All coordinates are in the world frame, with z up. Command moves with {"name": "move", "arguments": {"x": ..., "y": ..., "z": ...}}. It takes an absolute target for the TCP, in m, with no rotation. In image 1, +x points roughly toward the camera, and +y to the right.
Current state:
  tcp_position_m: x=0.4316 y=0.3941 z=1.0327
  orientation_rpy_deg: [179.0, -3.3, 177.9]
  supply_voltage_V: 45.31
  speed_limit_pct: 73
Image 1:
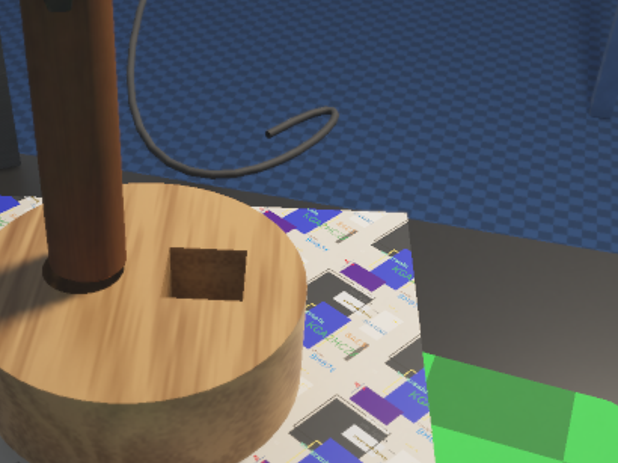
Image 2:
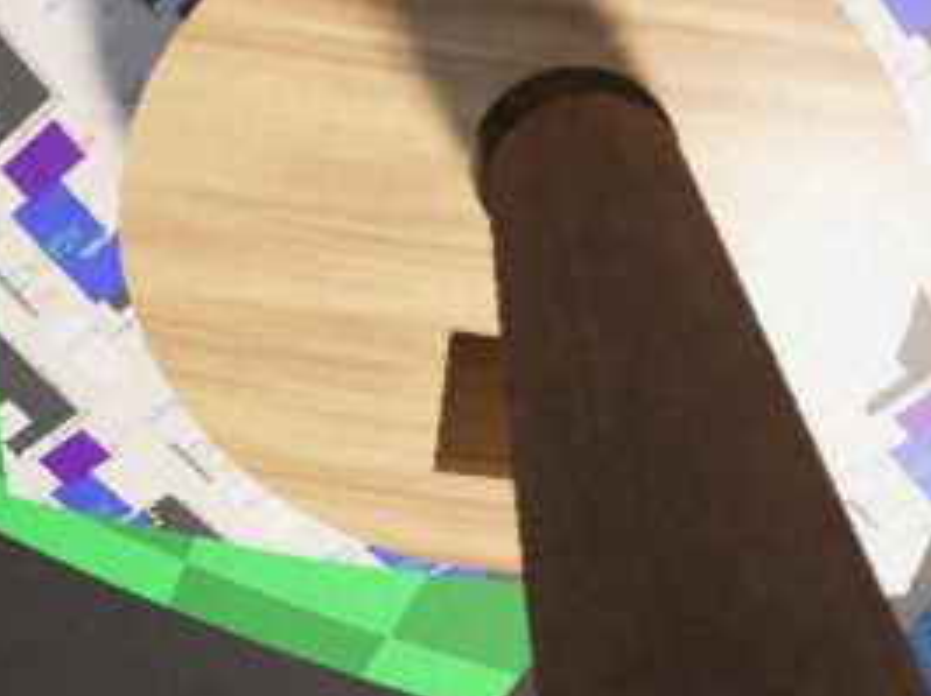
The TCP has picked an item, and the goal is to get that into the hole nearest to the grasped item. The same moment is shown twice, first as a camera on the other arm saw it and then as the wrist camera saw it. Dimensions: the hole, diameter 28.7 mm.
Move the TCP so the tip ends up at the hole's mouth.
{"name": "move", "arguments": {"x": 0.4329, "y": 0.3923, "z": 1.0317}}
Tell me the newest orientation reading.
[179.0, -3.3, 177.9]
